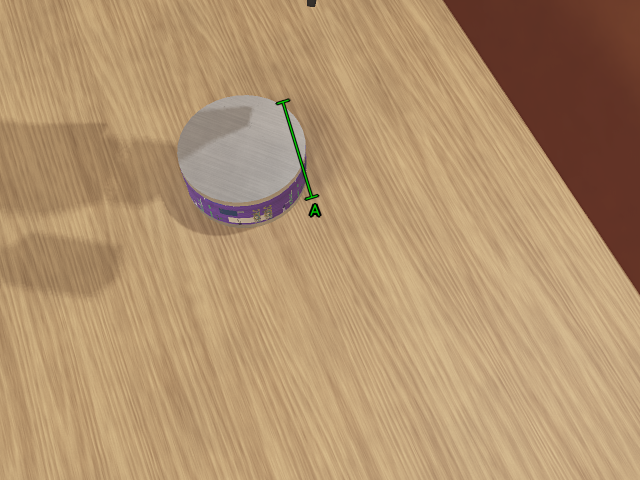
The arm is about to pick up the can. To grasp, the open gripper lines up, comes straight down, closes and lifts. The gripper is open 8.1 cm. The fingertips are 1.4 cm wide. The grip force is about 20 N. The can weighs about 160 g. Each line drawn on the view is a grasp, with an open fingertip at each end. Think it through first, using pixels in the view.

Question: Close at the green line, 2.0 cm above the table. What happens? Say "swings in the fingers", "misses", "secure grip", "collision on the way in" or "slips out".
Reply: Open fingertips: [282, 101] and [311, 197]
Way in: clear.
The fingers overlap it by 1.5 cm from their tips.
They meet a corner or a slope.
That's too steep for friction to hold.
Answer: slips out
